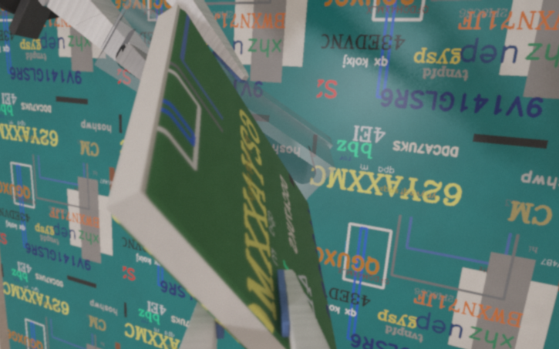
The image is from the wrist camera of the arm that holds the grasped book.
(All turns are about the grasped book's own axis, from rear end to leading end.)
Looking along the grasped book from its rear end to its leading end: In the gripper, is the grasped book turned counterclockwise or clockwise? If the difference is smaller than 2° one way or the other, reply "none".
Counterclockwise
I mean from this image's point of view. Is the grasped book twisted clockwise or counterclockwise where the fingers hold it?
Counterclockwise
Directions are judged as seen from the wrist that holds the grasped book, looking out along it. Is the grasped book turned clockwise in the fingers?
No
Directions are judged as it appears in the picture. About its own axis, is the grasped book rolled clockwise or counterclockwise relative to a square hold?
Counterclockwise
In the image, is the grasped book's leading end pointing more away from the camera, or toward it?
Away
